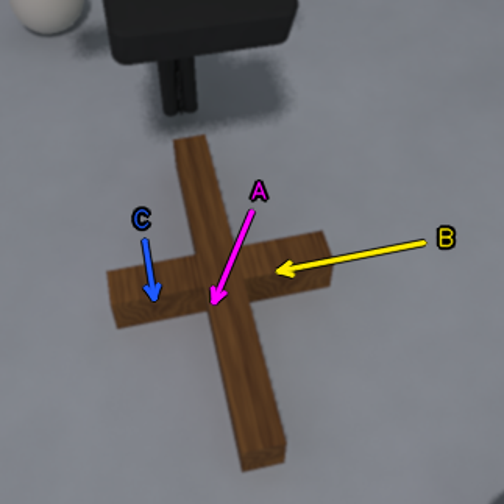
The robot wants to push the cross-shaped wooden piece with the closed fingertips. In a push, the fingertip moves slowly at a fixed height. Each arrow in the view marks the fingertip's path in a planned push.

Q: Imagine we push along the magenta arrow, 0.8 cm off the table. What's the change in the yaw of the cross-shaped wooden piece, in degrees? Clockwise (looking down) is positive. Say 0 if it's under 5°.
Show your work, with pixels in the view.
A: The push goes from [251, 211] to [214, 302].
In the view, it goes mostly down.
The center of mass is at [220, 279].
The push's line passes through the center of mass.
Pushing down, through the center of mass, slides it with almost no turn.
Answer: 0
